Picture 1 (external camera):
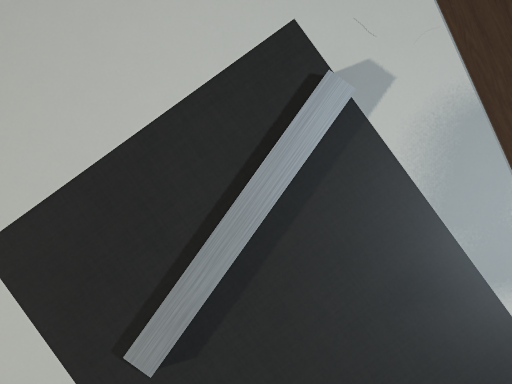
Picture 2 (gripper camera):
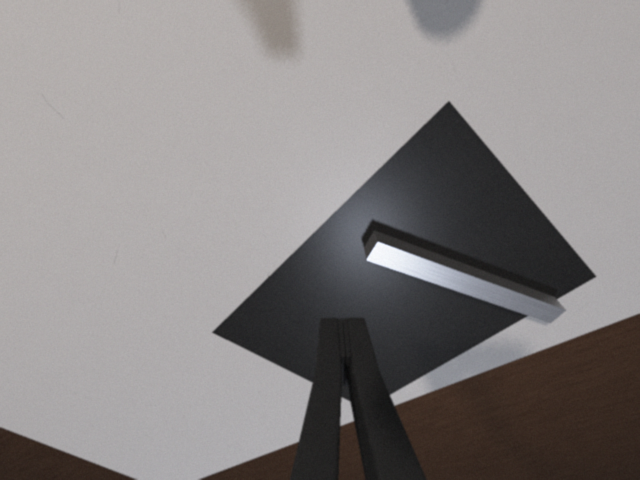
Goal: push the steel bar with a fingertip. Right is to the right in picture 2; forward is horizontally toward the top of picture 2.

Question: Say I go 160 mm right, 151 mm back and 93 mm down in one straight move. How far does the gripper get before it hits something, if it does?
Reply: All the way
